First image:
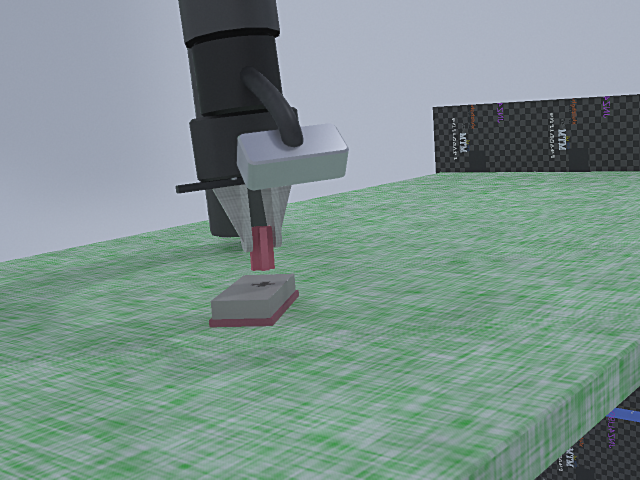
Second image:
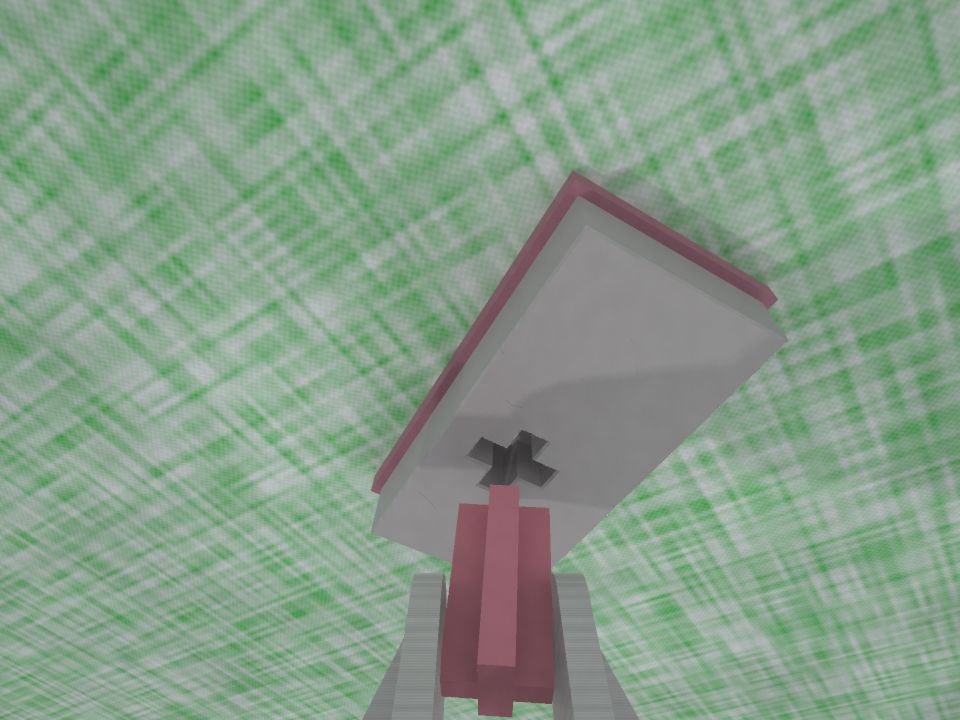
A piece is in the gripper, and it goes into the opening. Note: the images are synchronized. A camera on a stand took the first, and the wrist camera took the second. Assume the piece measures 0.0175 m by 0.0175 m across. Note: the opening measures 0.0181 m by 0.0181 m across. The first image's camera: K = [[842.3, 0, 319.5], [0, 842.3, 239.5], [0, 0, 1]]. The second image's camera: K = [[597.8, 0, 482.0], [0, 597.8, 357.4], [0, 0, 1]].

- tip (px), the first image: (263, 269)
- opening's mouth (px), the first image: (263, 284)
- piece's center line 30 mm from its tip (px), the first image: (260, 230)
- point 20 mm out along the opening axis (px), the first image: (261, 258)
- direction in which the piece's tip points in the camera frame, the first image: [0.06, 0.99, 0.10]
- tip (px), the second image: (503, 514)
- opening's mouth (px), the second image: (512, 464)
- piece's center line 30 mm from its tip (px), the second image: (496, 670)
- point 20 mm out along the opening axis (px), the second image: (511, 543)
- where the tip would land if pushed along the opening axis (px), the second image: (504, 474)
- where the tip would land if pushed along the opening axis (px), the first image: (264, 283)
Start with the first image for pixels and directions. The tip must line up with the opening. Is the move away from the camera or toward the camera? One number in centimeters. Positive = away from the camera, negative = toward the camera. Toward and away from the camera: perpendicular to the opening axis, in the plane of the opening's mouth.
-0.33
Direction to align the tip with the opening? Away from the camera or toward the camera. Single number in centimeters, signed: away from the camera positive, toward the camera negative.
-0.33
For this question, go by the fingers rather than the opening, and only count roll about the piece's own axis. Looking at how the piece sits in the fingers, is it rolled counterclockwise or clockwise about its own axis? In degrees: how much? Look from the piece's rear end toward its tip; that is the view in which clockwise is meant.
0 degrees
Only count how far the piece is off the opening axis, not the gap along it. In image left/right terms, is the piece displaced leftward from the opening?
No
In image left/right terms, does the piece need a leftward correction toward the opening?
Yes
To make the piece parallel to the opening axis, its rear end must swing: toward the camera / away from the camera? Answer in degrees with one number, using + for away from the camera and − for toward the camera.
-3
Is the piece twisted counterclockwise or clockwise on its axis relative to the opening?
counterclockwise
